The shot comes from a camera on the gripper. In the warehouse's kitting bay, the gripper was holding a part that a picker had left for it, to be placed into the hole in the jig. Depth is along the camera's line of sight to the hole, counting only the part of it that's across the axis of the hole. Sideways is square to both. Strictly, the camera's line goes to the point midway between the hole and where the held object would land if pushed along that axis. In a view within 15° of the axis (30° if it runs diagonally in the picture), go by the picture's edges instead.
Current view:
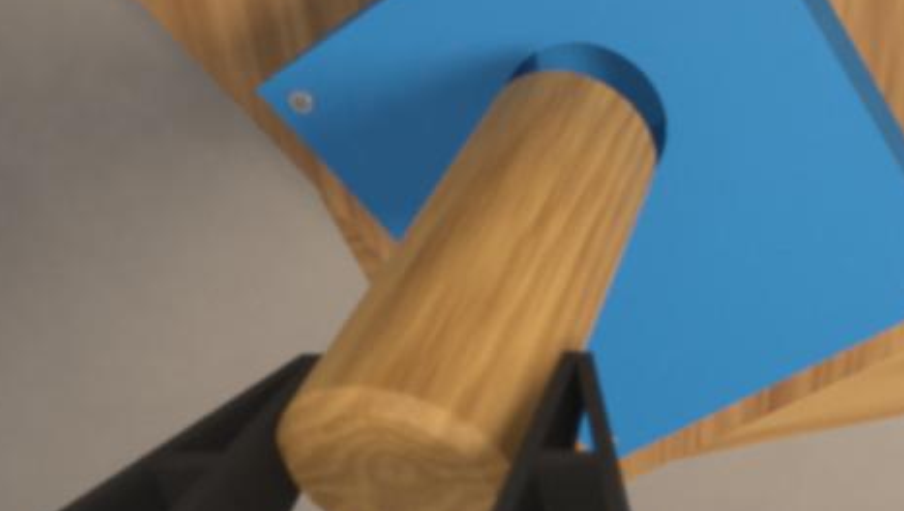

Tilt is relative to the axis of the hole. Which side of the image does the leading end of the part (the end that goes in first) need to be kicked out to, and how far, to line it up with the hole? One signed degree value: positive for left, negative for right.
2°
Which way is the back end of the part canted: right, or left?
It's canted left.
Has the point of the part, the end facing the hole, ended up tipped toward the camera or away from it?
Toward the camera
